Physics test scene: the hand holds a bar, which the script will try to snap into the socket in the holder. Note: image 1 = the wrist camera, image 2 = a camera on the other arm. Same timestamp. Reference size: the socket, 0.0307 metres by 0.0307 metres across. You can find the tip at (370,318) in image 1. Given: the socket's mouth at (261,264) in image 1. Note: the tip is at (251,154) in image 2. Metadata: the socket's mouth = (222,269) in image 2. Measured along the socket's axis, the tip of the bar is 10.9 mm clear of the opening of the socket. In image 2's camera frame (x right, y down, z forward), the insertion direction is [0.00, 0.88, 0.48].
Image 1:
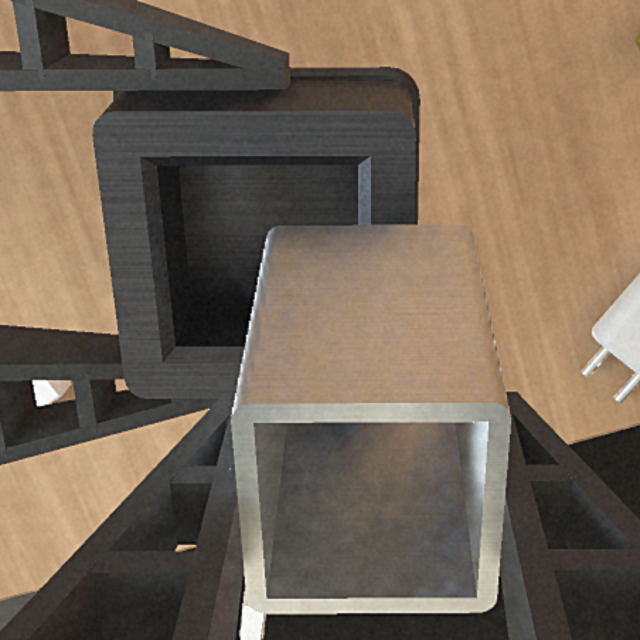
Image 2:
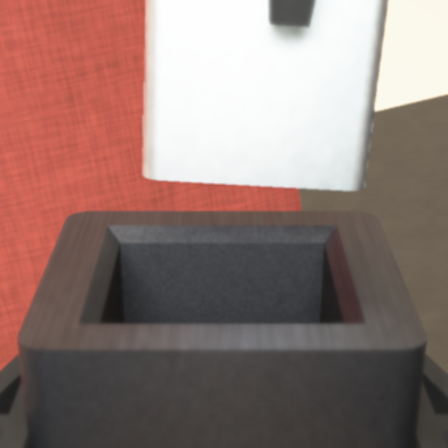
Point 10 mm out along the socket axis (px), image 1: (255,289)
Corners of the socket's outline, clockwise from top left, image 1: (154,169), (357,169), (359,352), (173,352)
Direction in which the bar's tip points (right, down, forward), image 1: [-0.01, -0.54, 0.84]
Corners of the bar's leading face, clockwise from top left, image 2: (154,122), (342,133), (366,191), (140,178)
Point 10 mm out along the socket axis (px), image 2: (222,197)
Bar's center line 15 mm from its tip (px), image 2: (259,46)
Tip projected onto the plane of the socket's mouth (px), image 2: (250,225)
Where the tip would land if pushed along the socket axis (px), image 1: (370,289)
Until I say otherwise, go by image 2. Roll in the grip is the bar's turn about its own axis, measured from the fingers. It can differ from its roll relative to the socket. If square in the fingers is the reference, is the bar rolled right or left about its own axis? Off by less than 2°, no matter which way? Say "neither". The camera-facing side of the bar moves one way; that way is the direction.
neither
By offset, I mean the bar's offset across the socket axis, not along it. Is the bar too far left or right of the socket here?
right
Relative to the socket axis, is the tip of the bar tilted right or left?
Left
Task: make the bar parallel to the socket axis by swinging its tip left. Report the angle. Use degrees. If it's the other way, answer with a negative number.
-3
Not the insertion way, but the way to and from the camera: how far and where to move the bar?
17 mm closer to the camera
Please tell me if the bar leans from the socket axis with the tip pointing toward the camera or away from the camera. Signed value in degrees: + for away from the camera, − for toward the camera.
0
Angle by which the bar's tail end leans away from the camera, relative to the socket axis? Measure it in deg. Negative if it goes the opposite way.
0
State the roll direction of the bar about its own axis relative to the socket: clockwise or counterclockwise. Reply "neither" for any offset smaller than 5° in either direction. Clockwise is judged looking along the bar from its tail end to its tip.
neither
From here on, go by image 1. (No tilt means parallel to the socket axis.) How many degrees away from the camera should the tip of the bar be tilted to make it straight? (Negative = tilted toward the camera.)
3°
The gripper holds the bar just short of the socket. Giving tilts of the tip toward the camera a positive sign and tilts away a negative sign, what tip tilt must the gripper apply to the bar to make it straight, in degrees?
-3°
